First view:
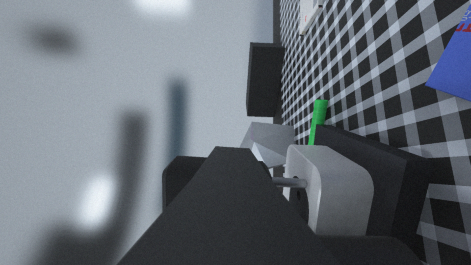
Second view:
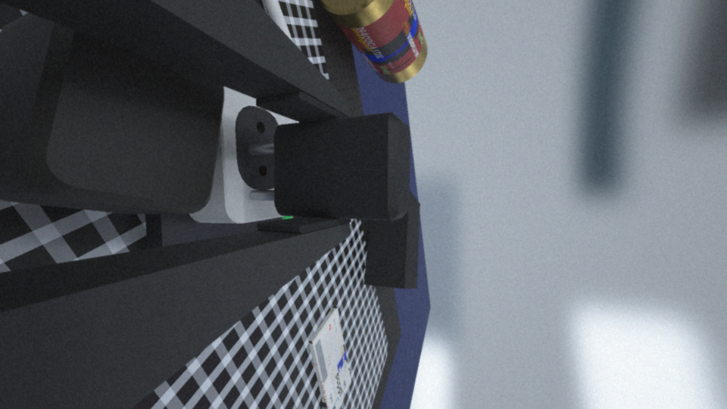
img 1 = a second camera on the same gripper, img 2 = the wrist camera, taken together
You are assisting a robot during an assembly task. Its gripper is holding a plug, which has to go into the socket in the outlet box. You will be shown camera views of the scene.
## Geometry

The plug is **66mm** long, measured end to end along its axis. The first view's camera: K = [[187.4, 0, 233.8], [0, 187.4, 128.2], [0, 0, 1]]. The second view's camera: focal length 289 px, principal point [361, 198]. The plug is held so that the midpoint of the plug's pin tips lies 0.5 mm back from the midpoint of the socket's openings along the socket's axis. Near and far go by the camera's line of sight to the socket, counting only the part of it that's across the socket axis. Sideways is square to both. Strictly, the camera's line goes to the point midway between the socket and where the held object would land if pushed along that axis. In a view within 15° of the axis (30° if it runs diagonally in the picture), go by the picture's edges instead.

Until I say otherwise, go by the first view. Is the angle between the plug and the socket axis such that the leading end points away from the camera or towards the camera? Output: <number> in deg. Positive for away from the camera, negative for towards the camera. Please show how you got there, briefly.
If it were straight, the plug would be seen about 70° from end-on
It's seen about 69° from end-on
Its back end leans 70 - 69 = 1° towards the camera, so its leading end points away from the camera
=> 1
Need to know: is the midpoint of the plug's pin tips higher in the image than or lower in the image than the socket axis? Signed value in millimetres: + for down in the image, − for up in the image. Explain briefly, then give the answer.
Leading end at [302, 201], socket at [296, 211]
Gap along the axis ≈ 0.5 mm
Pushed straight in, it lands at [303, 201]
Its miss has a component of 10.4 px up in the image
Scale that way ≈ 2.12 px/mm
Offset = 10.4 / 2.12 = 4.9 mm
=> -4.9
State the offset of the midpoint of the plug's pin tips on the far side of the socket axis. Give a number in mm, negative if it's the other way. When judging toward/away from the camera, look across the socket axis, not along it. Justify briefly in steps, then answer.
The first view: leading end at [302, 201], socket at [296, 211]
The second view: leading end at [251, 172], socket at [261, 149]
Let g be the gap along the axis, d the offset away from the first view's camera, and s the offset downward in the first view
s ≈ -4.9 mm
In the first view it looks -3.3 mm out along the axis: 0.95 g + 0.31 d + 0.01 s = -3.3
In the second view it looks 9.2 mm across the axis (down is positive): -0.39 d - 0.92 s = 9.2
Solving: g = 0.5 mm, d = -12.0 mm
=> -12.0
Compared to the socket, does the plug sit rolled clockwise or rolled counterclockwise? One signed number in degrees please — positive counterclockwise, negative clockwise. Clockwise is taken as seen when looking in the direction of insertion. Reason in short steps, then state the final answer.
Across its leading end, its midline runs from [299, 221] to [306, 179]
Matched to the socket, that would run from [299, 222] to [306, 179]
So it's rolled about 2° clockwise
=> -2
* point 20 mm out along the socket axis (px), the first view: [259, 210]
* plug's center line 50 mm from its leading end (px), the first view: [200, 195]
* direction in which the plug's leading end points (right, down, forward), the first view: [1.00, 0.07, 0.02]
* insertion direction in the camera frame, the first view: [1.00, 0.04, 0.01]
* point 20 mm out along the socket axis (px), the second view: [299, 145]
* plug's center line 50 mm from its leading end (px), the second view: [361, 169]
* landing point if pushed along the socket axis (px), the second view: [250, 172]
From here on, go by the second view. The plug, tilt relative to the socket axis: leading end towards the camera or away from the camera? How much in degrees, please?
0 degrees
